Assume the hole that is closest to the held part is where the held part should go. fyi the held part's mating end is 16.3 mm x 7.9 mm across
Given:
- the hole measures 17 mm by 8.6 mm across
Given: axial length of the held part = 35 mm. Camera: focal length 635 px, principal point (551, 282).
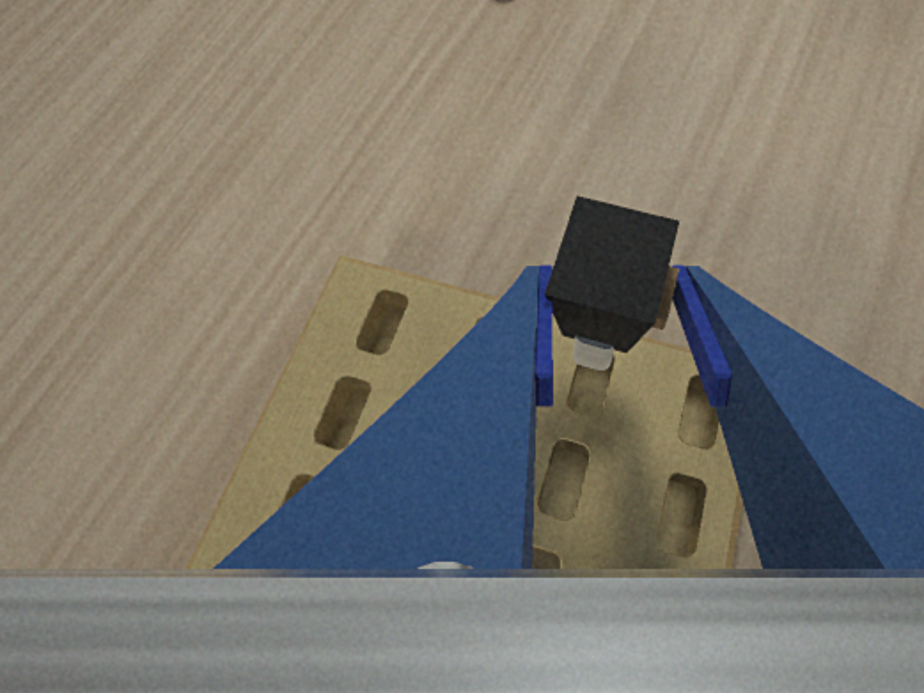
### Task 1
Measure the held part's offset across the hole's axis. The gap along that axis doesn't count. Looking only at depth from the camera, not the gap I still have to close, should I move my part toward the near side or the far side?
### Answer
Toward the near side.
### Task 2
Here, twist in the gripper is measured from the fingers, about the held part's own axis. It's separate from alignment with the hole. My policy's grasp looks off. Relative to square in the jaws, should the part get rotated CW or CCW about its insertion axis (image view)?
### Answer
CCW
